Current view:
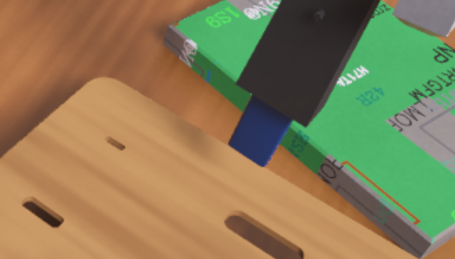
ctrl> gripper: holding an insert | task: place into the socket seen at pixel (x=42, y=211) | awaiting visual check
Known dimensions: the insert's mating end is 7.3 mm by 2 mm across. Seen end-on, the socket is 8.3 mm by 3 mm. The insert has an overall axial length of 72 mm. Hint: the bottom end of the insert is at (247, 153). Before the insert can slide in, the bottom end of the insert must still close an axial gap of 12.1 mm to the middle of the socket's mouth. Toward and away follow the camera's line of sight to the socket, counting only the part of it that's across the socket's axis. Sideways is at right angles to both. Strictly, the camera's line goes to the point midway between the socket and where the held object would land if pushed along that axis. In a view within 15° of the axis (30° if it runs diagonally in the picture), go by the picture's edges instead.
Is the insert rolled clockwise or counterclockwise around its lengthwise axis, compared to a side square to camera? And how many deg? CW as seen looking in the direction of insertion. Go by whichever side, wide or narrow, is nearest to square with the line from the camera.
10° clockwise

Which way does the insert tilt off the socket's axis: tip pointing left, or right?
Left

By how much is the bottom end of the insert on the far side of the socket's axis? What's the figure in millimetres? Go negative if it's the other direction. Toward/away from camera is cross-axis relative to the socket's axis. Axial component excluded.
16.8

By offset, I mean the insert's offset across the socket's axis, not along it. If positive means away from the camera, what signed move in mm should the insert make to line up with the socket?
-16.8 mm

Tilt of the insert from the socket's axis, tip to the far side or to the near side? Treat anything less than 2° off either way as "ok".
Far side

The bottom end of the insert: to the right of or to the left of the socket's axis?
Right

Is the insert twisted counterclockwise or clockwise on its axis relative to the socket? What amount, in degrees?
0°

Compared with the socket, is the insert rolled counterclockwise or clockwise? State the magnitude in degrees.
0°

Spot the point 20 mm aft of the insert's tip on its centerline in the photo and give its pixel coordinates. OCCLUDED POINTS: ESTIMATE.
(286, 81)

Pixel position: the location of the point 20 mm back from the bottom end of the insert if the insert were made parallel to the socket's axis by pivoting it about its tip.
(284, 70)

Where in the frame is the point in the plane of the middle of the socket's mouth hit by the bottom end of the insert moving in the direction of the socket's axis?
(228, 195)
